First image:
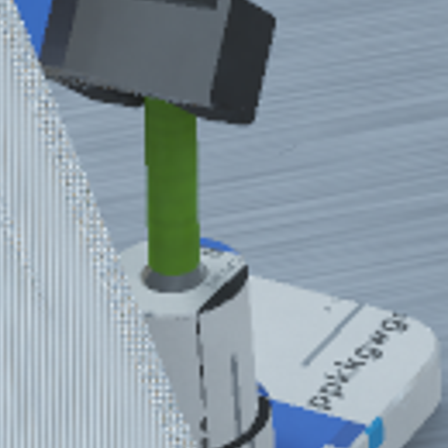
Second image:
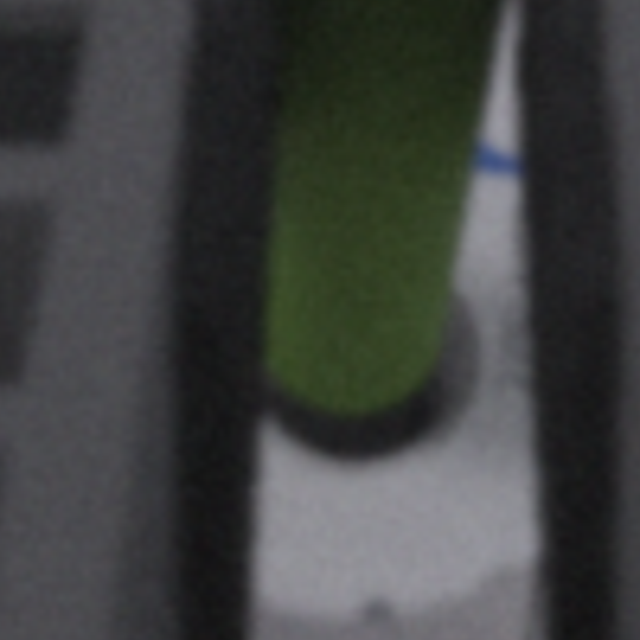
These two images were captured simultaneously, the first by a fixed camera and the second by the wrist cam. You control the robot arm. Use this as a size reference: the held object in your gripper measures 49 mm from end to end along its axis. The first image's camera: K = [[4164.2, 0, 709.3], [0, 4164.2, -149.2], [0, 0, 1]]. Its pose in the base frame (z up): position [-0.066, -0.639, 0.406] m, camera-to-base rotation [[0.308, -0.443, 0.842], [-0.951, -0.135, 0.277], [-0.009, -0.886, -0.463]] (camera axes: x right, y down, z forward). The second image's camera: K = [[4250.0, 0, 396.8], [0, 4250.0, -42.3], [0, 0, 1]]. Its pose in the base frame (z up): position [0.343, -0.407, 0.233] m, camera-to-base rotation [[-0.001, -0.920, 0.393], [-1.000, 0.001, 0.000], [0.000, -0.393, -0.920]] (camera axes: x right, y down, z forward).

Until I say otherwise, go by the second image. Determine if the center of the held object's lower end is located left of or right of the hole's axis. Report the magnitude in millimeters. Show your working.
Tip at (350, 322), hole at (357, 356)
Gap along the axis ≈ 1.7 mm
Pushed straight in, it lands at (350, 336)
Its miss has a component of 5.8 px left
Scale that way ≈ 24.84 px/mm
Offset = 5.8 / 24.84 = 0.2 mm
Answer: 0.2 mm left
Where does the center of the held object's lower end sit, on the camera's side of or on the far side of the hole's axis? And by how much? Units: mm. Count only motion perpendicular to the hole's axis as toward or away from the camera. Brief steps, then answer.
The second image: tip at (350, 322), hole at (357, 356)
The first image: tip at (174, 261), hole at (174, 274)
Let g be the gap along the axis, d the offset away from the second image's camera, and s the offset to the right in the second image
s ≈ -0.2 mm
In the second image it looks 1.4 mm out along the axis: 0.31 g + 0.95 d = 1.4
In the first image it looks 1.9 mm out along the axis: 0.84 g + 0.49 d - 0.23 s = 1.9
Solving: g = 1.7 mm, d = 0.9 mm
Answer: 0.9 mm to the far side
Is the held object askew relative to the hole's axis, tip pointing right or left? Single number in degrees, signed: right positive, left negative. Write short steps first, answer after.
Tip at (350, 322)
30 mm back along its center line: (387, 40)
If it were straight, that would be at (340, 40)
The difference has a component of 47.0 px right
At about 29.91 px/mm, that's 47.0 / 29.91 = 1.6 mm
Its back end leans asin(1.6 / 30) = 3° that way, so its tip points left
Answer: -3
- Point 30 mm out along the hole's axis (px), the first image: (159, 98)
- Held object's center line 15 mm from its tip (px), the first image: (171, 174)
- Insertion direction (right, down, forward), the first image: [0.01, 0.89, 0.46]
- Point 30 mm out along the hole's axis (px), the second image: (349, 84)
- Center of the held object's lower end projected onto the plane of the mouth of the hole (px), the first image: (174, 271)
